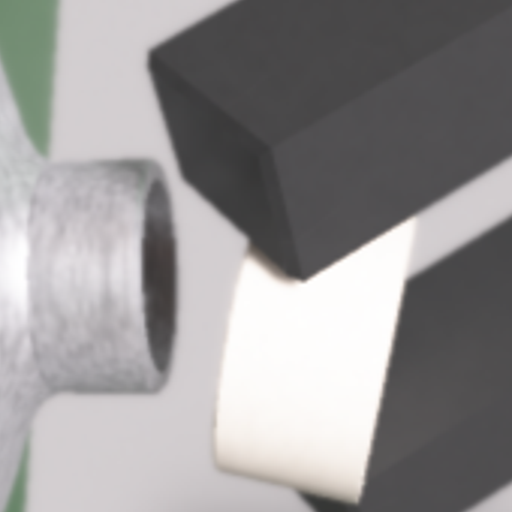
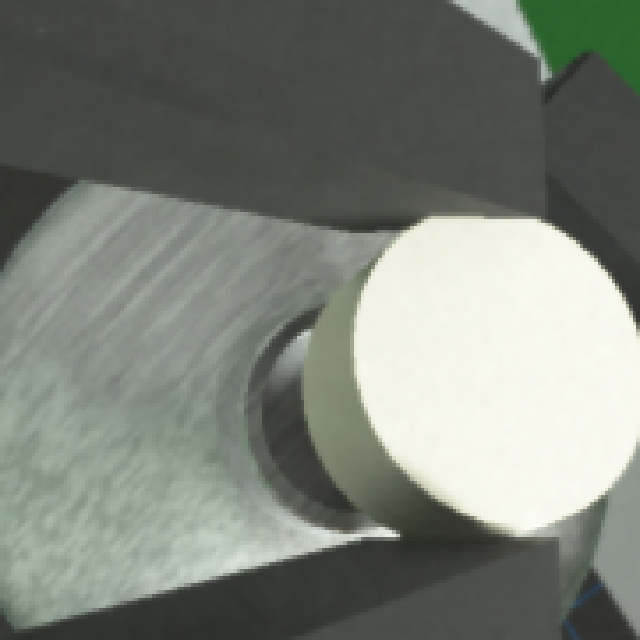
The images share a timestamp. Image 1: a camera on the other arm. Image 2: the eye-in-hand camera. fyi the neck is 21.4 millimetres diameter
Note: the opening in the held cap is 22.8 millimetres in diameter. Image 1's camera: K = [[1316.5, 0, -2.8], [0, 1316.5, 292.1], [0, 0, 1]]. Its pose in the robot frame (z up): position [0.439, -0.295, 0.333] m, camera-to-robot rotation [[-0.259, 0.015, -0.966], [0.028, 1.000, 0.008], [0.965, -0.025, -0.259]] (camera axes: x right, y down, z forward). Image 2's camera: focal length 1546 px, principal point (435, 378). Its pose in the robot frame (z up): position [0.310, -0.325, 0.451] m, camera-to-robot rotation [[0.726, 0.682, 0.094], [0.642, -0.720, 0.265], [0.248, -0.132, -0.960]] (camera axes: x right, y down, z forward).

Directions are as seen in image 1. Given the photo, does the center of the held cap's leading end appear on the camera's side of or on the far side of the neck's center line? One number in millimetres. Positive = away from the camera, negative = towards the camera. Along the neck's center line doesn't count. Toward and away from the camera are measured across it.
-3.5
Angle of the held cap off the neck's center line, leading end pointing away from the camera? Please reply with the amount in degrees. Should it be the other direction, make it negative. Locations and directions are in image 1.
0.4
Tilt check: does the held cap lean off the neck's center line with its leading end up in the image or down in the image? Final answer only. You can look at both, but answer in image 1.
Up
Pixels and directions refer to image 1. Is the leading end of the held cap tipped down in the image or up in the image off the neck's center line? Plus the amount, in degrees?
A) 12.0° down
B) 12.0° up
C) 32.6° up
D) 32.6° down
B
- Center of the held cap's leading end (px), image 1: (247, 323)
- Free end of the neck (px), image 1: (160, 275)
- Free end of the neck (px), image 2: (358, 414)
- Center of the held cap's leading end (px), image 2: (443, 398)
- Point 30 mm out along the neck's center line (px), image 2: (457, 376)
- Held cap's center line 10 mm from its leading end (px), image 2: (496, 368)
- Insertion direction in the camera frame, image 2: [-0.28, 0.11, 0.95]
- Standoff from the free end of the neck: 8.1 mm
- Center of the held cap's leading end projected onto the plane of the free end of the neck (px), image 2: (418, 407)
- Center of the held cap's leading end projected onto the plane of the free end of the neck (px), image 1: (153, 324)
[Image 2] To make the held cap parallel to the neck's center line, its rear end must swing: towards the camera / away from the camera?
Towards
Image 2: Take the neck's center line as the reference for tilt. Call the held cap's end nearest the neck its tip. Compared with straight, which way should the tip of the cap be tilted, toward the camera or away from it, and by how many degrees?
Away from the camera, 10.9°
